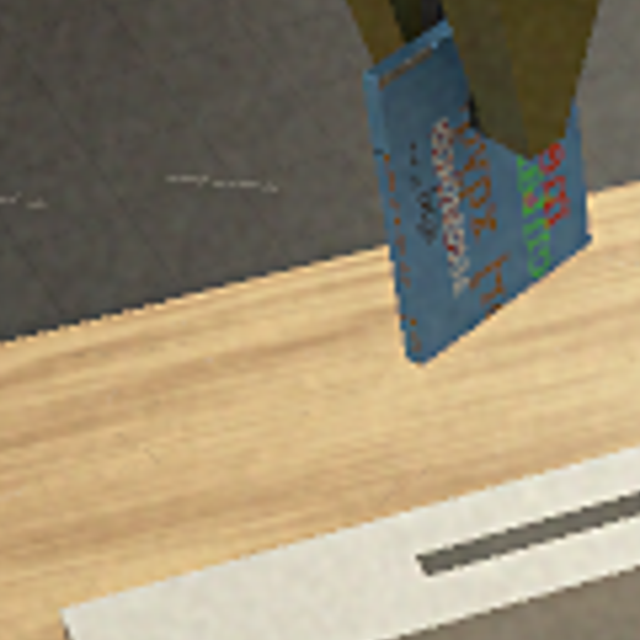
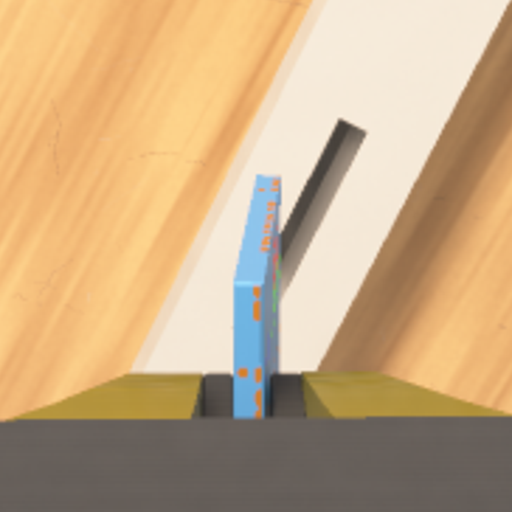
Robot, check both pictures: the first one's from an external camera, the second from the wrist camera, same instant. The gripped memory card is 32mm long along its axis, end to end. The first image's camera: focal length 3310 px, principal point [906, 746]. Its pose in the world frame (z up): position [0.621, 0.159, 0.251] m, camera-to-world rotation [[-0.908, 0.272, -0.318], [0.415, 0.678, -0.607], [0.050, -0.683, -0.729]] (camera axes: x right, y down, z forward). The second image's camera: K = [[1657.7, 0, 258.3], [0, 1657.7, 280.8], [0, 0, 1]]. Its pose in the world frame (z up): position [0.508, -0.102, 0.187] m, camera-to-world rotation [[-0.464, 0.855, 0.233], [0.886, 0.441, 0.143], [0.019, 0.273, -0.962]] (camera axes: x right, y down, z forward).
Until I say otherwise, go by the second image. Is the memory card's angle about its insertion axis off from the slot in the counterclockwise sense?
Yes.
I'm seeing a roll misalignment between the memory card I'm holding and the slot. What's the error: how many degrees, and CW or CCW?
26° CCW
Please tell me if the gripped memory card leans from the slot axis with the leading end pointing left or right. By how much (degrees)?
right, 4°
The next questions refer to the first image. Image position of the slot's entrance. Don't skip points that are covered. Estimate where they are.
[538, 532]
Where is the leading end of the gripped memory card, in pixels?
[500, 301]
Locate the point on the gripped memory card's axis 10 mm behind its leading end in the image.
[489, 216]
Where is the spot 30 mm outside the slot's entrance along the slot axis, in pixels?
[528, 302]
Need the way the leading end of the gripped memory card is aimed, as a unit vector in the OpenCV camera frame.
[0.02, 0.70, 0.71]
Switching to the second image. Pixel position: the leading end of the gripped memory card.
[268, 306]
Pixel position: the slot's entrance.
[299, 232]
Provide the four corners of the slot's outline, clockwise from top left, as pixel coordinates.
[339, 117], [368, 131], [260, 342], [232, 329]
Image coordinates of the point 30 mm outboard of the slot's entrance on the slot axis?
[313, 315]
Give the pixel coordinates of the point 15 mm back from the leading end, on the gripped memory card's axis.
[260, 364]
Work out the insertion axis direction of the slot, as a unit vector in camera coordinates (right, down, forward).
[-0.02, -0.27, 0.96]
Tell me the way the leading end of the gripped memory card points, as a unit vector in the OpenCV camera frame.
[0.05, -0.29, 0.96]
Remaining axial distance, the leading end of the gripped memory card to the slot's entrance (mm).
27.9 mm
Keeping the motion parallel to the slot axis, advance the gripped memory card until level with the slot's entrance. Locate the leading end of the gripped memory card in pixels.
[261, 230]
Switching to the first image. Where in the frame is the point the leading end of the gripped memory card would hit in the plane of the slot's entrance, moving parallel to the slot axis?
[511, 514]
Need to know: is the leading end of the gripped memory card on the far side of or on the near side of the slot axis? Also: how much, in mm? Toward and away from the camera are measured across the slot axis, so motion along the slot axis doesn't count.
far side, 2.9 mm
